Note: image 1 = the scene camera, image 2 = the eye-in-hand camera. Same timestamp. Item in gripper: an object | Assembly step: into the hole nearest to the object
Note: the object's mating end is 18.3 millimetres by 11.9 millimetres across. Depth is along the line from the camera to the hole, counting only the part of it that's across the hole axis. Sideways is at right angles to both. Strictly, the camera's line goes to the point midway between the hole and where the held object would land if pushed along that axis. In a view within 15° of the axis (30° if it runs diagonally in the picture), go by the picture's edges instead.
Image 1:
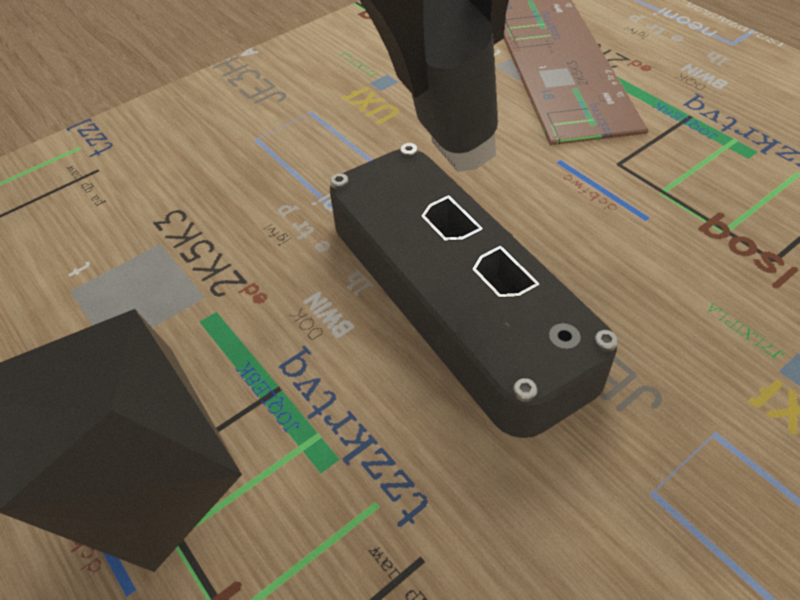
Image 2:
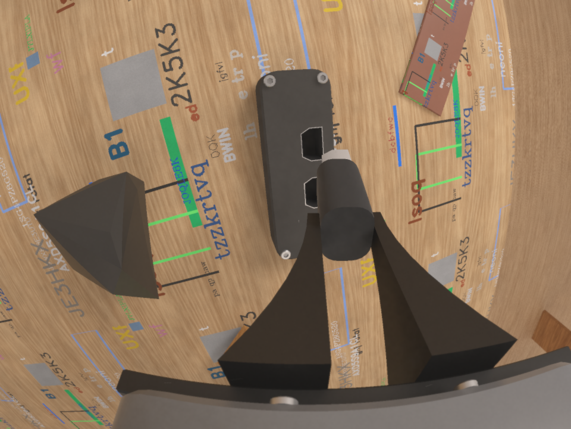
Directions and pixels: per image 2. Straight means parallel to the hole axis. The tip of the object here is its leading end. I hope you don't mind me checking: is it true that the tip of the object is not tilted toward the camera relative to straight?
Yes

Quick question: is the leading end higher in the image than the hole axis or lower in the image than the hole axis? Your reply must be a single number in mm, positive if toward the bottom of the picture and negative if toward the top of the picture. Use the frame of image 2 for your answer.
5

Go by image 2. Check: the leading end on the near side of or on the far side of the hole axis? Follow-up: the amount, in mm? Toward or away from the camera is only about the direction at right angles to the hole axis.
far side, 3 mm

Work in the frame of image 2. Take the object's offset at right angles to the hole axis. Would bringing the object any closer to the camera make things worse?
No

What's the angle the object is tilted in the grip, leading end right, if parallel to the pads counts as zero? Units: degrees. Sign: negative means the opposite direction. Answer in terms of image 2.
0

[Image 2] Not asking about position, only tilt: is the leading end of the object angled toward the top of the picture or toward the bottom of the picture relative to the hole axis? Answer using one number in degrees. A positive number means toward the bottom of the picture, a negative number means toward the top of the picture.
-19

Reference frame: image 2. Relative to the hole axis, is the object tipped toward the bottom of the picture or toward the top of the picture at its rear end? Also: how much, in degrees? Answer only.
down, 19°

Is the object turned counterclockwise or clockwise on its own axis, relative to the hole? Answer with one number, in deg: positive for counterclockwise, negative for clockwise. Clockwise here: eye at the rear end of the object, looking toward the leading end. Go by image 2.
0

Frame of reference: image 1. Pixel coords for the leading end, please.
(461, 146)

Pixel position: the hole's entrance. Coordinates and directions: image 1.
(449, 219)

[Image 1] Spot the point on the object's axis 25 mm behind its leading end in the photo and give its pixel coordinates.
(453, 94)

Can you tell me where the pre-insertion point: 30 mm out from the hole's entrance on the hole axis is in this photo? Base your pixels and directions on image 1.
(450, 148)

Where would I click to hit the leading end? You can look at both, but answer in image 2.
(334, 167)

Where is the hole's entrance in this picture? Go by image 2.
(312, 144)

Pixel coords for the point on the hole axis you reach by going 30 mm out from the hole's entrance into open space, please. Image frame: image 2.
(330, 153)

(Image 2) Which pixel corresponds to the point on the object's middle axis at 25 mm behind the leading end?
(339, 195)

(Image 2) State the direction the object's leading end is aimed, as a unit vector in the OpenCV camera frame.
[0.05, -0.57, 0.82]

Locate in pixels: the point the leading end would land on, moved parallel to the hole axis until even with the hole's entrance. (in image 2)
(312, 154)

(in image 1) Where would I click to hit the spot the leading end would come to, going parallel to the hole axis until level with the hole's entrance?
(458, 229)
